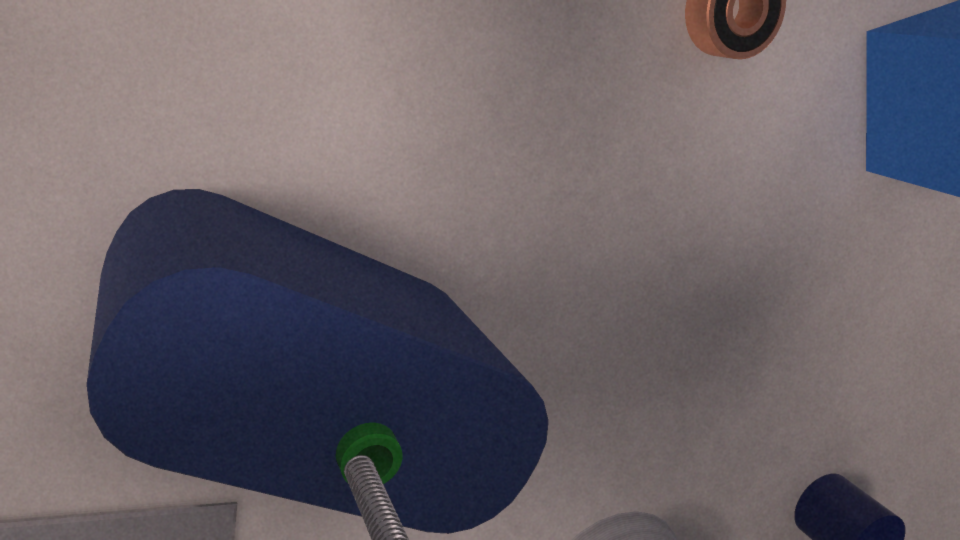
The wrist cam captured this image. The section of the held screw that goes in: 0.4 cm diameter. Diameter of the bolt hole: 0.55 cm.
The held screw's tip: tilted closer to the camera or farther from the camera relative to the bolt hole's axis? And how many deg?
0°
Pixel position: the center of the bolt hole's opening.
x=372, y=463
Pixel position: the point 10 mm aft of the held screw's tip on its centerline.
x=378, y=512
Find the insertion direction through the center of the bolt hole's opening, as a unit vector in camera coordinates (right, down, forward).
[-0.37, -0.33, 0.87]
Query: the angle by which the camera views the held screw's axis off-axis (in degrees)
36
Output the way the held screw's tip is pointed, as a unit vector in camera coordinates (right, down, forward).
[-0.37, -0.33, 0.87]
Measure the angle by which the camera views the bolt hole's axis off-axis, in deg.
37
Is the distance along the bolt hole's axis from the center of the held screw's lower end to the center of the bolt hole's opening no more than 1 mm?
Yes
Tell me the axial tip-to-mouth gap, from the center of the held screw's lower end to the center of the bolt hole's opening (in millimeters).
0.1
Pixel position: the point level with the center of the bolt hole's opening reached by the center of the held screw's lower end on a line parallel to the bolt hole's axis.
x=358, y=466
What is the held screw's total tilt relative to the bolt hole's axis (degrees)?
0
